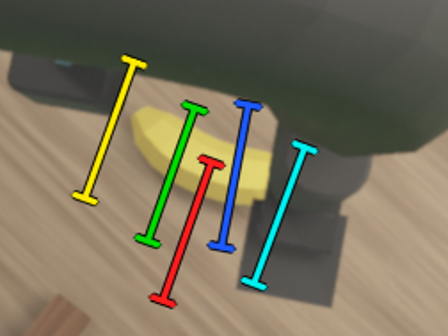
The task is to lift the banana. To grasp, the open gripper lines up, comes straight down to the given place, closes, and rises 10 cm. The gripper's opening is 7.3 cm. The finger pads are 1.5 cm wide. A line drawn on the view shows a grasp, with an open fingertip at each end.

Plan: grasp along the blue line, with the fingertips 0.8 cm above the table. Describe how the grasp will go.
It's held firmly, and lifts cleanly.
